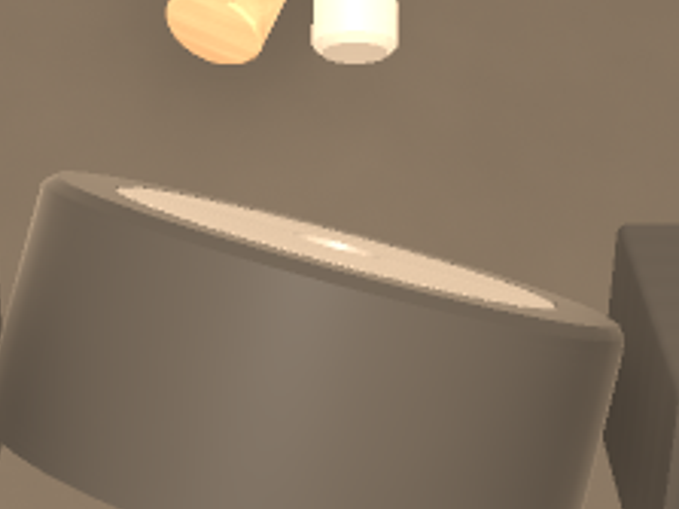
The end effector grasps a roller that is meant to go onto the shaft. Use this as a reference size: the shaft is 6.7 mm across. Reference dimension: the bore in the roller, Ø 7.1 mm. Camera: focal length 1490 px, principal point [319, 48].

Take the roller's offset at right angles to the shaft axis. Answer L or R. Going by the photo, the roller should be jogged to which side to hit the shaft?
R
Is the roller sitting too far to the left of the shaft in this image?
Yes
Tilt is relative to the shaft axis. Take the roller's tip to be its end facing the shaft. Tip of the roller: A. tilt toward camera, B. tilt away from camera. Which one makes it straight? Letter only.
B
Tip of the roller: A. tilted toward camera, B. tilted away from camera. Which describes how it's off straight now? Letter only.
A
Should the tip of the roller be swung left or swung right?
It should be swung left.
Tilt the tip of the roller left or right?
Left
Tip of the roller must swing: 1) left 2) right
1
